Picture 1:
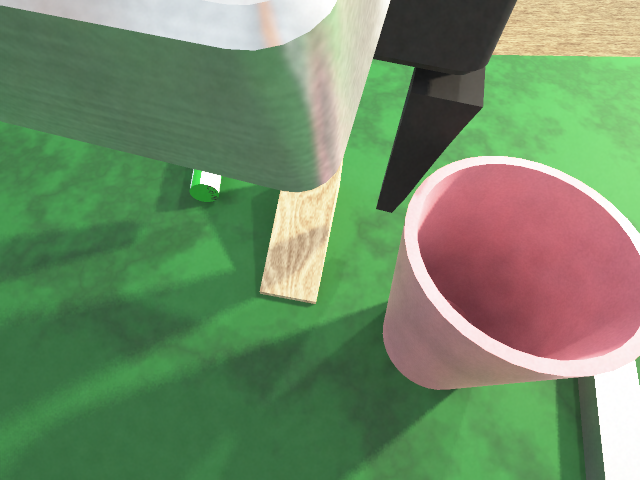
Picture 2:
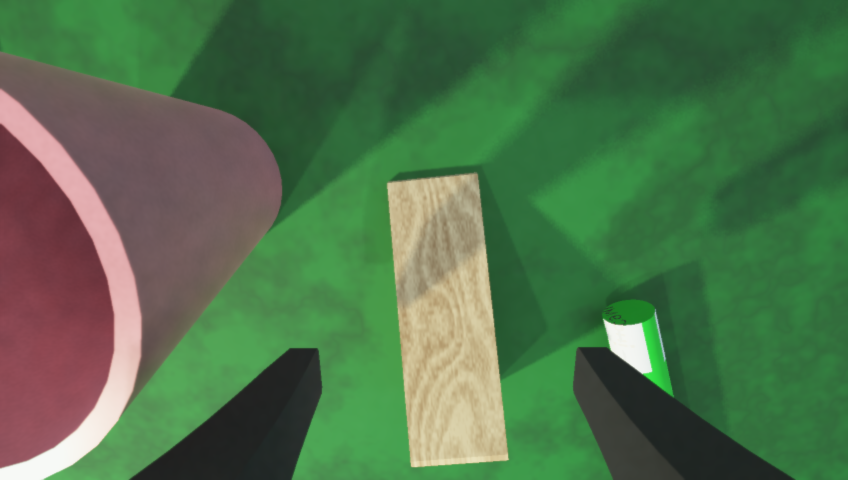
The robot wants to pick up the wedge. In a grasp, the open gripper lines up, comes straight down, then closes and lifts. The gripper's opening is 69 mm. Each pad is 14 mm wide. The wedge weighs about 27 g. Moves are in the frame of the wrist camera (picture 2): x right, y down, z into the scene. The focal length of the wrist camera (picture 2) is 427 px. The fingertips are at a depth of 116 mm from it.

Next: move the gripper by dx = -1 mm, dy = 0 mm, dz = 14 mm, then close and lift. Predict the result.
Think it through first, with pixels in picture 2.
Open fingertips: (329, 354) and (555, 353)
Their height above the table: 22 mm
Way in: clear.
The fingers overlap it by 6 mm from their tips.
Width at the pads: 29 mm
Once gripped, the pads press on it about 5° from head-on.
Weight: about 27 g
Center of mass: (447, 337), 1 mm horizontally from the middle of where it's gripped
The pads can hold that.
Answer: It's held firmly, and lifts cleanly.
